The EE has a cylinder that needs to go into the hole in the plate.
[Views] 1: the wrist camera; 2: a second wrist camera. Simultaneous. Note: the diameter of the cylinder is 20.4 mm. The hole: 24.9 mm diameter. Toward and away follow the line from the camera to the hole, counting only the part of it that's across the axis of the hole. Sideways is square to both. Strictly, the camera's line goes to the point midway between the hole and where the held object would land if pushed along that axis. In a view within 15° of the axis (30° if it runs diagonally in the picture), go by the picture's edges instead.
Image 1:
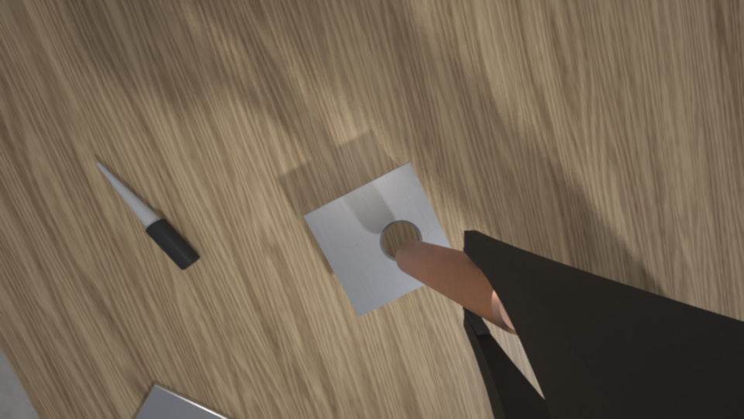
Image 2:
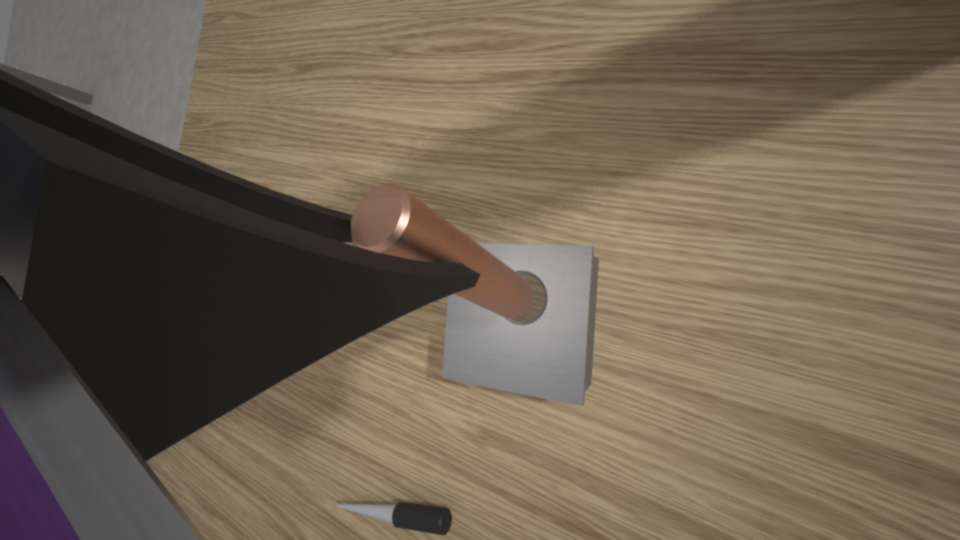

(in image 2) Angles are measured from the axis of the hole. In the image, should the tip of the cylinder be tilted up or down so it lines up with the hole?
up

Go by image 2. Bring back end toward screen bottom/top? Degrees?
Toward screen bottom, 14°

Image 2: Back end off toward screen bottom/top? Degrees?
Toward screen top, 14°

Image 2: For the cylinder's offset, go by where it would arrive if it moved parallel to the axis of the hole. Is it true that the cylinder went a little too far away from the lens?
No

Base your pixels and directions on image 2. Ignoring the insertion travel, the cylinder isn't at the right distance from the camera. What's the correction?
Move it farther from the camera.

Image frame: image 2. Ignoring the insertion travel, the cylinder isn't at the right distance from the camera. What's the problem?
It's too close to the camera.
